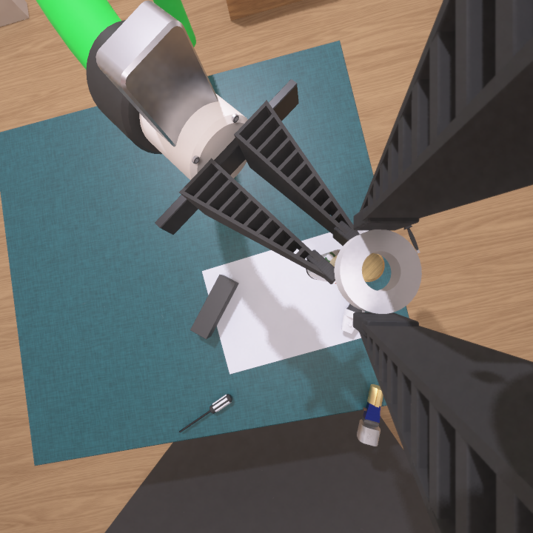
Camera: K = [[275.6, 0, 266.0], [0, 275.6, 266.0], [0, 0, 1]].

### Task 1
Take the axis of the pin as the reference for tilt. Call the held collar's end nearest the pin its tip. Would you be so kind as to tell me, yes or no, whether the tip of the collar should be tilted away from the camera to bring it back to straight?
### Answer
Yes

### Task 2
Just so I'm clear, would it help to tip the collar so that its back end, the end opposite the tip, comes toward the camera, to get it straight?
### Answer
Yes

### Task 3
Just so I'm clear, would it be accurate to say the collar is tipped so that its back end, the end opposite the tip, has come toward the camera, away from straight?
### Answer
No

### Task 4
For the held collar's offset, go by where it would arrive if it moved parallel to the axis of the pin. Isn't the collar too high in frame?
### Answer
No

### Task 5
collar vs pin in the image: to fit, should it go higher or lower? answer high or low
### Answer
high

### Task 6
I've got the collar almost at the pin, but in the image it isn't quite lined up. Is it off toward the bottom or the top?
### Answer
bottom
